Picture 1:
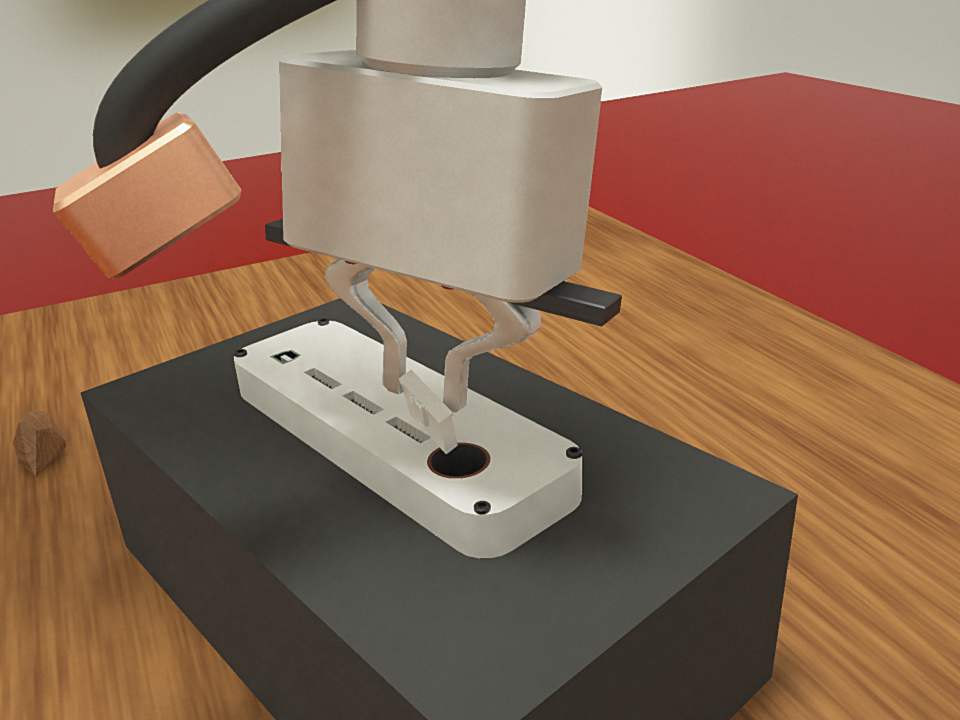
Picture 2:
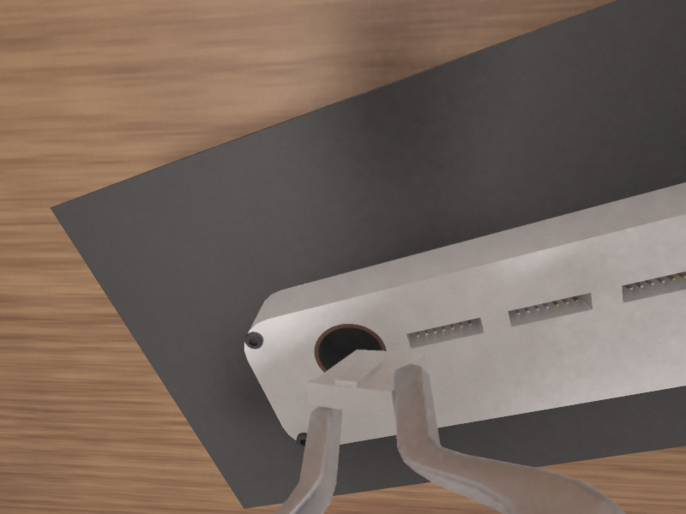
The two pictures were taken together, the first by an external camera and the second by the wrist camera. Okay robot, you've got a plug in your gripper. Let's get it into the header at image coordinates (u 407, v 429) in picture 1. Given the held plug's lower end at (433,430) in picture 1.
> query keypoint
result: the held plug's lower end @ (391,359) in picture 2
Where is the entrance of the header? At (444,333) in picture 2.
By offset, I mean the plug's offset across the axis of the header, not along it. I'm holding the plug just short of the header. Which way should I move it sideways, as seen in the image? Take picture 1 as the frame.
Left.
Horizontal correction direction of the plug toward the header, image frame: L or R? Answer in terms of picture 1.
L
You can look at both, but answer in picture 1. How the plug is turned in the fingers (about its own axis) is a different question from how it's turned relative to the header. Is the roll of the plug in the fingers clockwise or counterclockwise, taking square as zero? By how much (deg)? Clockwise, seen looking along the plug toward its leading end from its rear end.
23.9° clockwise
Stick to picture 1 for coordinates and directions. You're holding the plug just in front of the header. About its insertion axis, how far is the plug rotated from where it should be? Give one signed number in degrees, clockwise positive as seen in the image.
+4.4°
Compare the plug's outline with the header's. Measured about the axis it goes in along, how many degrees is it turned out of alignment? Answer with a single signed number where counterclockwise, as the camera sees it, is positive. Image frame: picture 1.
-4.4 degrees
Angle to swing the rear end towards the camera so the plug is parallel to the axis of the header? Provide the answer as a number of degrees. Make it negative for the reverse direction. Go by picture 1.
-29.4
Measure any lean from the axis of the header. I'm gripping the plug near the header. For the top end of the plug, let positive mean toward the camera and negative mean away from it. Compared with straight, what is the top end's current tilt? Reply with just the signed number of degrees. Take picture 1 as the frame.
29.4
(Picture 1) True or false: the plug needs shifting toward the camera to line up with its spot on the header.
False
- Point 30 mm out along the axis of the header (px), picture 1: (400,356)
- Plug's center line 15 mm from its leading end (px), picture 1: (428,409)
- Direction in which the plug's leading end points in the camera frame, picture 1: [0.08, 0.54, 0.84]
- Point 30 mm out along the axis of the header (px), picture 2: (468,417)
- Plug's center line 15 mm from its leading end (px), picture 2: (366,382)
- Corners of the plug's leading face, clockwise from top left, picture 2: (357,349), (425,352), (428,371), (359,366)
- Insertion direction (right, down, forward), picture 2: [0.08, -0.40, 0.91]
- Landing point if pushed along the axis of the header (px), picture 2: (390,344)
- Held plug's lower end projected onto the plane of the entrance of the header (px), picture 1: (435,446)
